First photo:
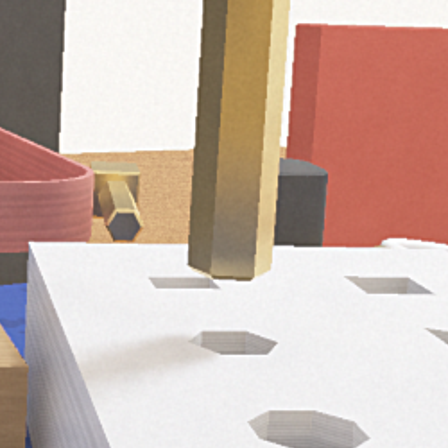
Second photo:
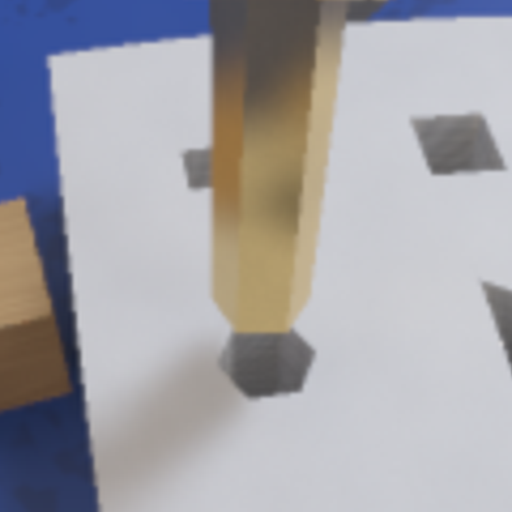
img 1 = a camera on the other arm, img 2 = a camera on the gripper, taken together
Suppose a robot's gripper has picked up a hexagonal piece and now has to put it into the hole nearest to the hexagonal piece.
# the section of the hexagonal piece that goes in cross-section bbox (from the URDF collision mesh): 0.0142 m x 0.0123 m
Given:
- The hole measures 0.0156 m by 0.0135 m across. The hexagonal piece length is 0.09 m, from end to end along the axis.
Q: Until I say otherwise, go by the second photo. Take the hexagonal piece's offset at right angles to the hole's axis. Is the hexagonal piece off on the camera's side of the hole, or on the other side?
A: the other side

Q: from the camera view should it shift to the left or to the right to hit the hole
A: to the right

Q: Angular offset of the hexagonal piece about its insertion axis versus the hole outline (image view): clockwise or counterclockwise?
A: clockwise
